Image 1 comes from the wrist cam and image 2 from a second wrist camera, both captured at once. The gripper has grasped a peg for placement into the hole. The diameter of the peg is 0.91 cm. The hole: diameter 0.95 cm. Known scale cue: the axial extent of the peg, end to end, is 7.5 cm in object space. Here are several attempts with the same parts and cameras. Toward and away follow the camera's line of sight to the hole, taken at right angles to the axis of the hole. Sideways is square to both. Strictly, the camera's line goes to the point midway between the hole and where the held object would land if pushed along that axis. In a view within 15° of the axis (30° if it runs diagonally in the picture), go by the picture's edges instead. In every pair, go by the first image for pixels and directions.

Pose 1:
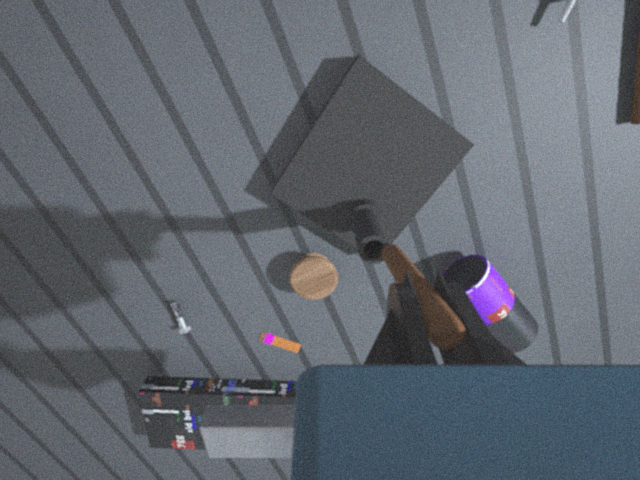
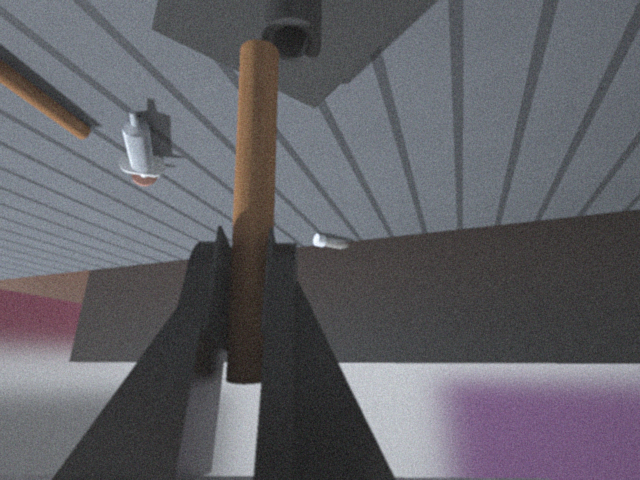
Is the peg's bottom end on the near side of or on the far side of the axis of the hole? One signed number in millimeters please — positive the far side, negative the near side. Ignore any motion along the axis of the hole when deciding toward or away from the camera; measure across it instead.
+3.1

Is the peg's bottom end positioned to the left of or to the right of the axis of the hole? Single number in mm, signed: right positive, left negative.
+6.9

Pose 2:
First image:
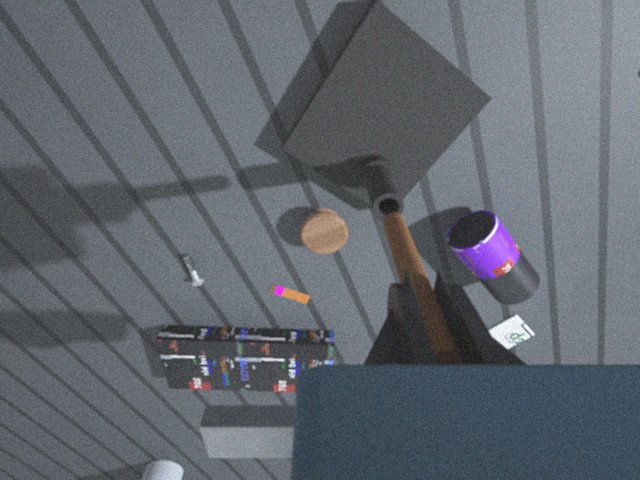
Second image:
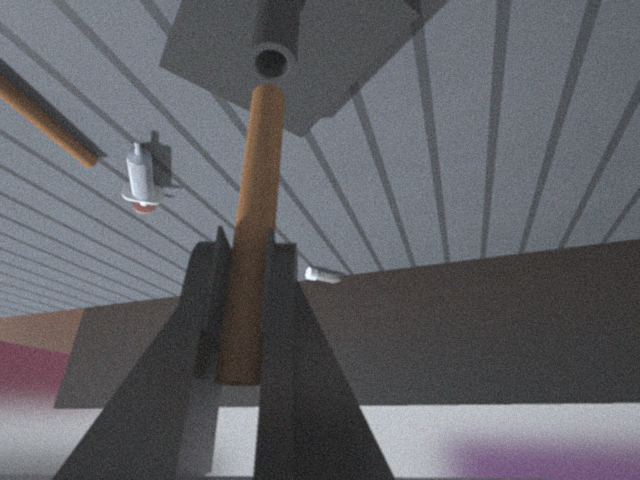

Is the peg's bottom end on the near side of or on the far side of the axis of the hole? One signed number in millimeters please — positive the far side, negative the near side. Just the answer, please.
0.0

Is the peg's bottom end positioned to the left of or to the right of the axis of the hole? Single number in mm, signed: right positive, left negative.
0.0

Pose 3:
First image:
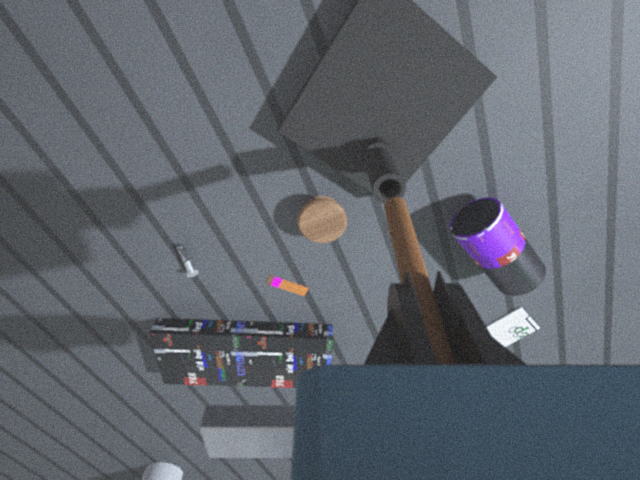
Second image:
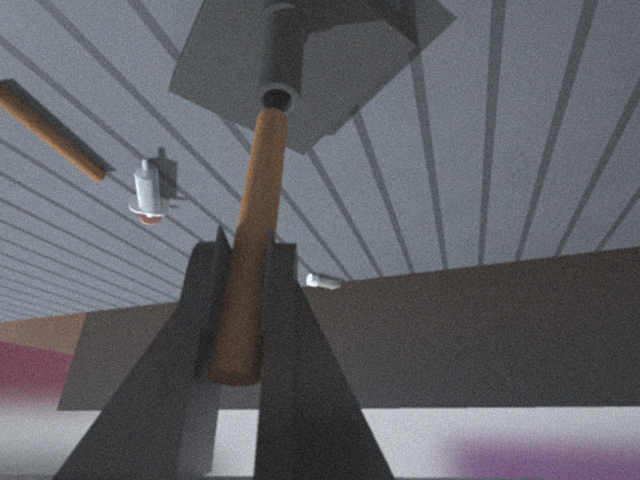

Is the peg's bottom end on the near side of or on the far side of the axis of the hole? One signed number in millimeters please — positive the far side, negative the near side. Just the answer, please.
+2.6

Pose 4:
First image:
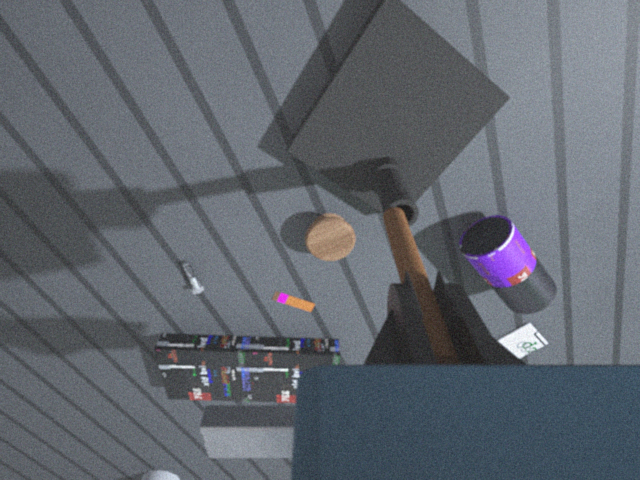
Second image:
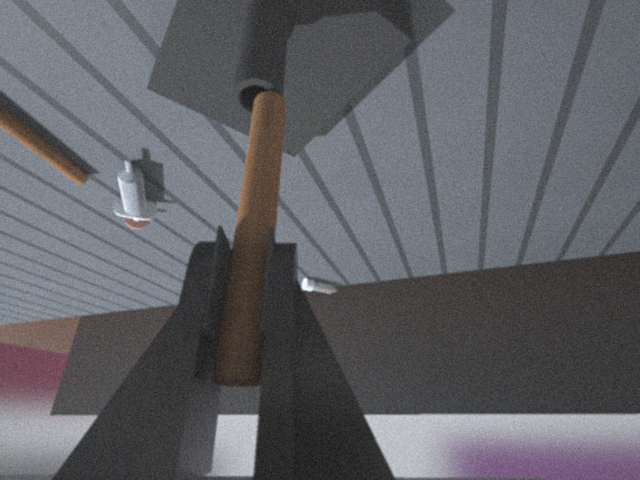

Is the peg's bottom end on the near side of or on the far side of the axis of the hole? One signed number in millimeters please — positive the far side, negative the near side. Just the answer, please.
-1.7

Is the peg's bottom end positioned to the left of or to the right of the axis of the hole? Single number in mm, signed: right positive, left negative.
-3.6
